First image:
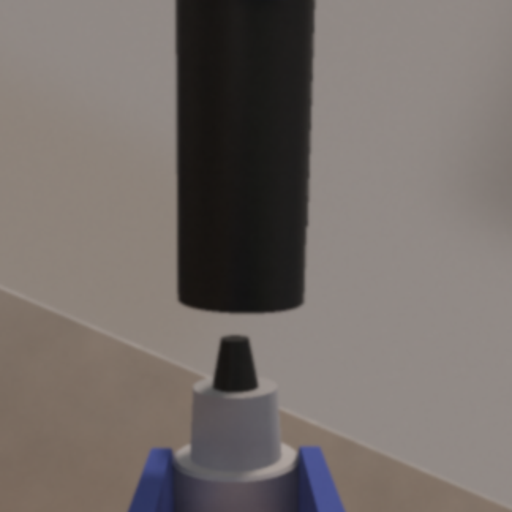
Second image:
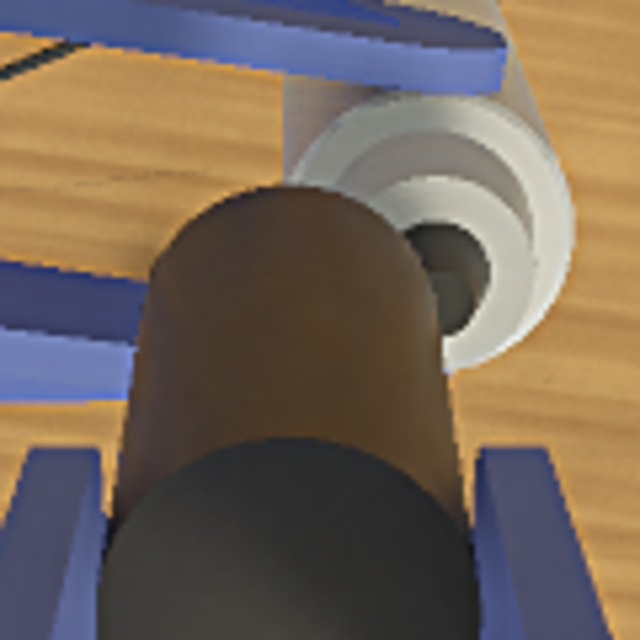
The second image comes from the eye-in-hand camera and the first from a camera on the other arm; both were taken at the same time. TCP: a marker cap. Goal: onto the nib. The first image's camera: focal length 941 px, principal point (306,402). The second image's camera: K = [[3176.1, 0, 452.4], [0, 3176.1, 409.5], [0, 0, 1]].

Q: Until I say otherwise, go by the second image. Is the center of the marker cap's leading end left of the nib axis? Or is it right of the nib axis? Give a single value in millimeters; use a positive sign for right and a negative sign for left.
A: -10

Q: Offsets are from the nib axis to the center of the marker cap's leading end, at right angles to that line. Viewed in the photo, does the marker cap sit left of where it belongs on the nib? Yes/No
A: Yes

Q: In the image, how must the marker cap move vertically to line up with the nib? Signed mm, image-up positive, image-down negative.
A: -1 mm

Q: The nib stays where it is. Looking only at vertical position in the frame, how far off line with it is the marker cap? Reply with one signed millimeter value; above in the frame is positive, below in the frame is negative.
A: +1 mm

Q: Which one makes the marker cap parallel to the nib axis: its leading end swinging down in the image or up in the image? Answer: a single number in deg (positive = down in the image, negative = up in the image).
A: 1

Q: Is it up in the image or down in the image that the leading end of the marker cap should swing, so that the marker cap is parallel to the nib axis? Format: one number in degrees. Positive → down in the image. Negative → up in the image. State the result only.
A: 1
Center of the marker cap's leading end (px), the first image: (241,301)
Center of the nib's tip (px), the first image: (234,338)
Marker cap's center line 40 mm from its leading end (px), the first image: (244,15)
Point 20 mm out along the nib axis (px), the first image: (233,213)
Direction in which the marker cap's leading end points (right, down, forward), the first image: [-0.03, 0.96, 0.29]
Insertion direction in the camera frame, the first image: [-0.01, 0.96, 0.29]
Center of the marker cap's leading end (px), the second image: (289,326)
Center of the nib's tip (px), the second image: (440,304)
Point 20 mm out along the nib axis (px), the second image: (455,388)
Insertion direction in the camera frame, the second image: [-0.05, -0.29, 0.96]
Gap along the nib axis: 8 mm
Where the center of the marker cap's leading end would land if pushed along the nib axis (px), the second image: (289,295)
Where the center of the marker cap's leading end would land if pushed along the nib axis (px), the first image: (241,353)

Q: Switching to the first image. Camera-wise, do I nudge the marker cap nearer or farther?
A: farther

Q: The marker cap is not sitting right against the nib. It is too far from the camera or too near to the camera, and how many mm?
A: Too near to the camera, by 10 mm.

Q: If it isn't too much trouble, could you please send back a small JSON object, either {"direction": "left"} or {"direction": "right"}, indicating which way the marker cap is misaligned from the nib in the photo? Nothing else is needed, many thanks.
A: {"direction": "right"}

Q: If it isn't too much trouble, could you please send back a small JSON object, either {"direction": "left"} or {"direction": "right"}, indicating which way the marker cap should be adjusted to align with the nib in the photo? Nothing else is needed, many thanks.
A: {"direction": "left"}
